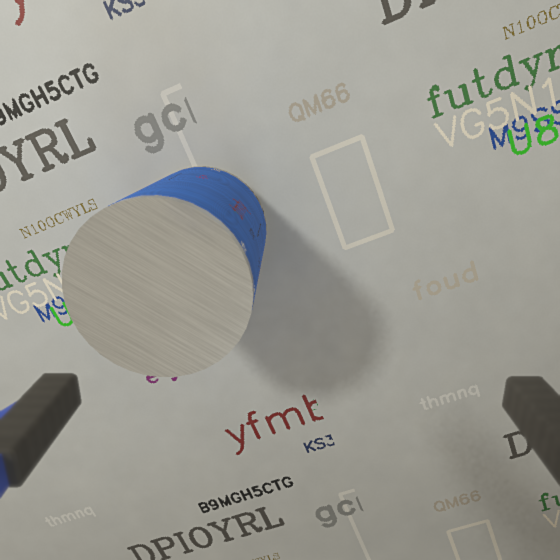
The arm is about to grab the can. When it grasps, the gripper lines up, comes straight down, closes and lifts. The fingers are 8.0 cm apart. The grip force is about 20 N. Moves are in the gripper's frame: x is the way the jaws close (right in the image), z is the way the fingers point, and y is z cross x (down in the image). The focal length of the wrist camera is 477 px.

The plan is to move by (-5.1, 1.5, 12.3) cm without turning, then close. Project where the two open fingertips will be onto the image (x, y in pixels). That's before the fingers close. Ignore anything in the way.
(87, 267) and (265, 267)

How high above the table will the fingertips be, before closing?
7.9 cm

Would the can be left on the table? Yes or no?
No
